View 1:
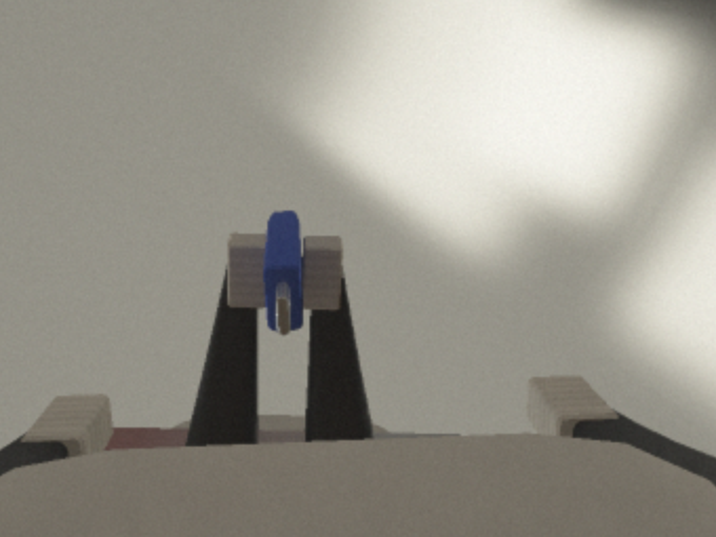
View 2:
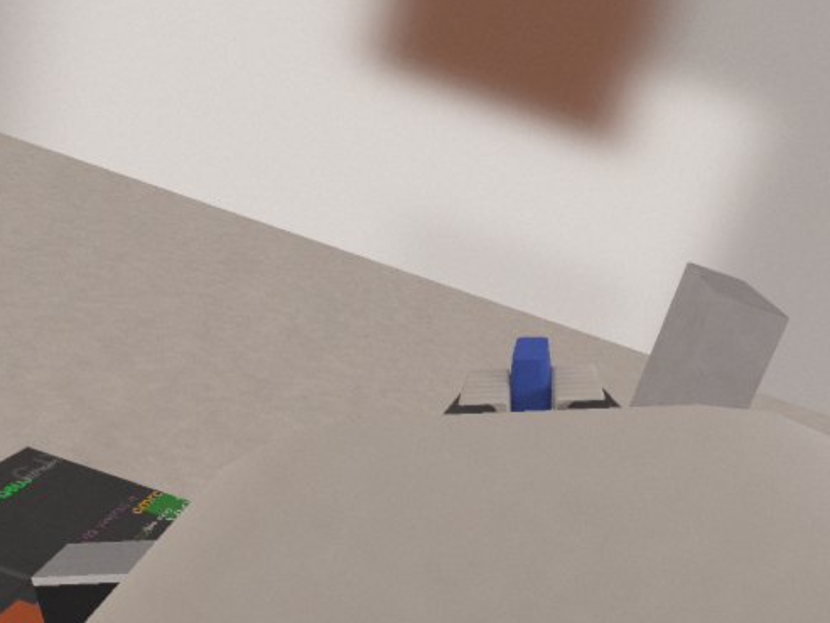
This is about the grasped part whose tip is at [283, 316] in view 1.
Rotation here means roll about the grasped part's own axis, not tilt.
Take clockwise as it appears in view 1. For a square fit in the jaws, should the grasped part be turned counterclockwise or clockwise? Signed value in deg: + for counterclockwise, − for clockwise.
-5
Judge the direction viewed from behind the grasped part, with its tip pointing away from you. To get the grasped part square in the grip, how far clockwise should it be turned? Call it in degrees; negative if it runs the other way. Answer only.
-5
